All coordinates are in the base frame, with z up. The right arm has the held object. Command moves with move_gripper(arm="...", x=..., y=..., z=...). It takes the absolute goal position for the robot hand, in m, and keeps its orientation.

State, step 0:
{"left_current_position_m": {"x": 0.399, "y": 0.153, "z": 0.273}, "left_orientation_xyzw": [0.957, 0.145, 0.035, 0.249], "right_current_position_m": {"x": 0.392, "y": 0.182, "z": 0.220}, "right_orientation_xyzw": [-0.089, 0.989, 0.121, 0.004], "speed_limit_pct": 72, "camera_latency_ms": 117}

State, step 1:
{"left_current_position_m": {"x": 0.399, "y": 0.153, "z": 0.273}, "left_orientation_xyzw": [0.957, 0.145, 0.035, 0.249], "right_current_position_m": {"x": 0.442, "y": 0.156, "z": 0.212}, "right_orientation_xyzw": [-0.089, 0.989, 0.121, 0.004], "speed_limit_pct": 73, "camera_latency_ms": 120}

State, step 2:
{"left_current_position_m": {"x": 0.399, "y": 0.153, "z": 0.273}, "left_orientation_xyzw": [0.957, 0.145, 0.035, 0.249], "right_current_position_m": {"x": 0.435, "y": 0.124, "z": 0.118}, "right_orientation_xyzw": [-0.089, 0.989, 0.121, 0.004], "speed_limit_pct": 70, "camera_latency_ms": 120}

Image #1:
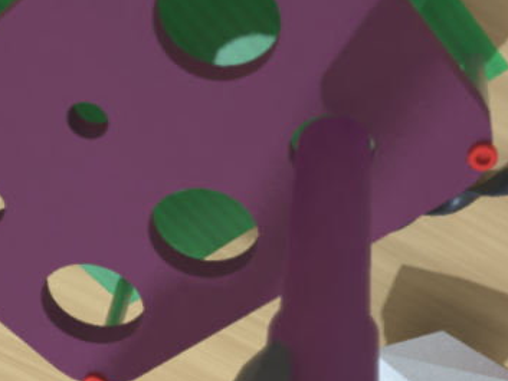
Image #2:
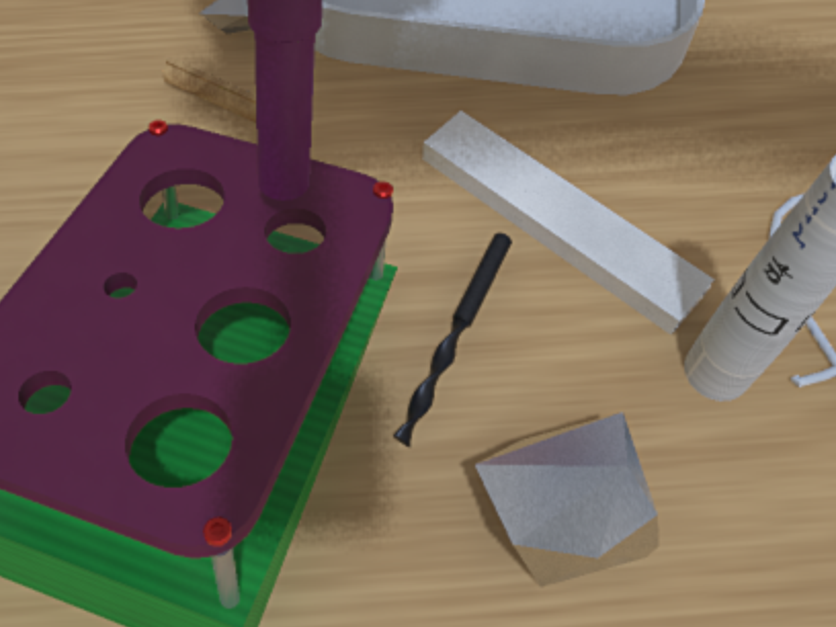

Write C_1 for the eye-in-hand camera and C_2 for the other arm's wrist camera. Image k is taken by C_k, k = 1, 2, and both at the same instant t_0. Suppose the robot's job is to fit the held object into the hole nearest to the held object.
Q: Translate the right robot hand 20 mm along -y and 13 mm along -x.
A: move_gripper(arm="right", x=0.422, y=0.104, z=0.118)
